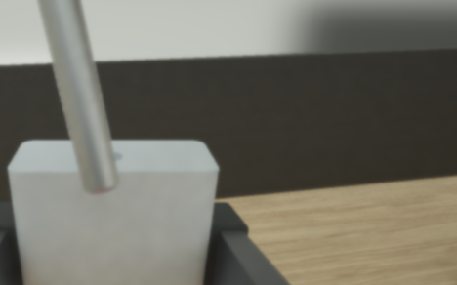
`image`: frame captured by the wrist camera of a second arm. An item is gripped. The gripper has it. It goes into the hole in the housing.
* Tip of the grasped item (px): [102, 190]
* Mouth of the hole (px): [106, 156]
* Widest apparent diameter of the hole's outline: 33 px
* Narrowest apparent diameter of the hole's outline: 11 px
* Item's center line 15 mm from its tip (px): [77, 79]
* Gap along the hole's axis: 1 mm
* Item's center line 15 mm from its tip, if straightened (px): [101, 78]
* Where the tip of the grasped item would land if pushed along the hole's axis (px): [102, 194]
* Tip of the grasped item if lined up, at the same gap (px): [106, 152]
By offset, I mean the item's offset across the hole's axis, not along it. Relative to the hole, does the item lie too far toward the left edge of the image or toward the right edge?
It lies too far toward the left edge.
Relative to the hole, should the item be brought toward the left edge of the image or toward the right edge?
It should be brought toward the right edge.
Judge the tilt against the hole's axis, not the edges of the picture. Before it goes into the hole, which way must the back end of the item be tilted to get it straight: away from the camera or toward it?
The back end must be tilted 11° toward the camera.
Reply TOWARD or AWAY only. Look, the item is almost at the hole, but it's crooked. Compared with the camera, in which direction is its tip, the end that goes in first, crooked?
TOWARD
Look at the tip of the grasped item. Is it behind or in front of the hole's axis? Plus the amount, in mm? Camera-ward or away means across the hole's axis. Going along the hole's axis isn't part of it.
16 mm in front
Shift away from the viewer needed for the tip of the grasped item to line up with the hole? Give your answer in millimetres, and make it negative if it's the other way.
16
